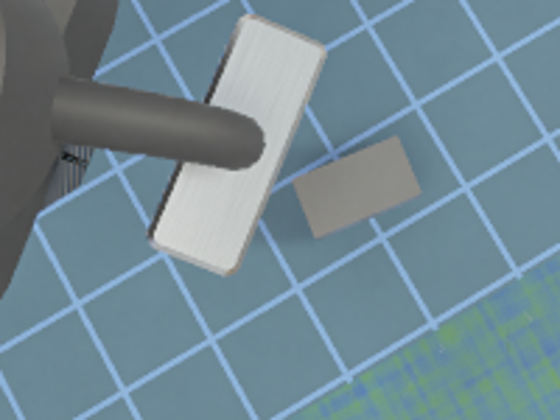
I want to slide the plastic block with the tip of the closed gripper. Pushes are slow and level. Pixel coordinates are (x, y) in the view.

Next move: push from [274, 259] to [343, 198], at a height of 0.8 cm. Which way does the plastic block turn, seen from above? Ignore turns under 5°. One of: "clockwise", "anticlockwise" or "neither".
neither
